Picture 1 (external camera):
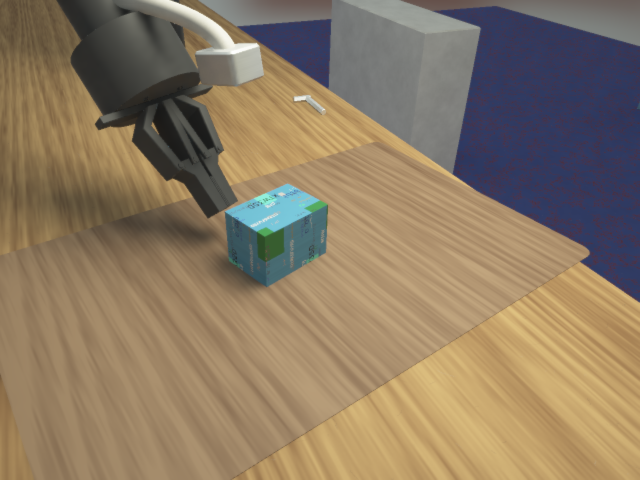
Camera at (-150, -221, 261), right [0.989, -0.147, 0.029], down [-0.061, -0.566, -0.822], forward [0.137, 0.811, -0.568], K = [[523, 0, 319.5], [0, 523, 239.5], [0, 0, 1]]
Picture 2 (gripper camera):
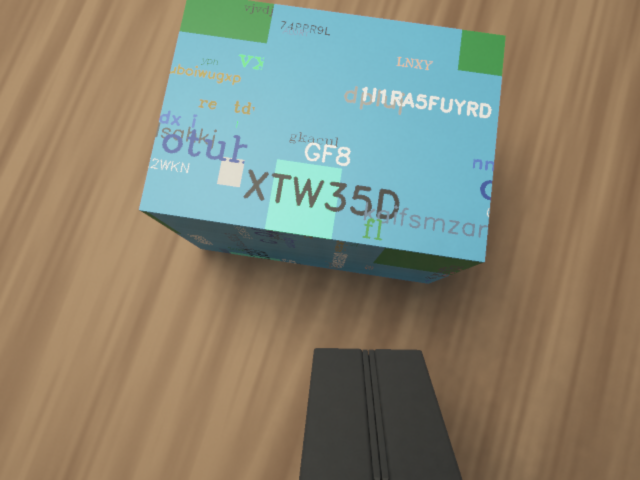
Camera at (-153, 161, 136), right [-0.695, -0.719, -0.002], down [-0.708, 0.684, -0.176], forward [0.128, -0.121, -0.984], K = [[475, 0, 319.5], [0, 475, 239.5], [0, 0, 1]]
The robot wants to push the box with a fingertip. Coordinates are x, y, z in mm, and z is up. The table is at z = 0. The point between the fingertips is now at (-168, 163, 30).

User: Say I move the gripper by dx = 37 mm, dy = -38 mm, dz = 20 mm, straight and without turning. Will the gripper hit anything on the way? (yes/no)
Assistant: yes
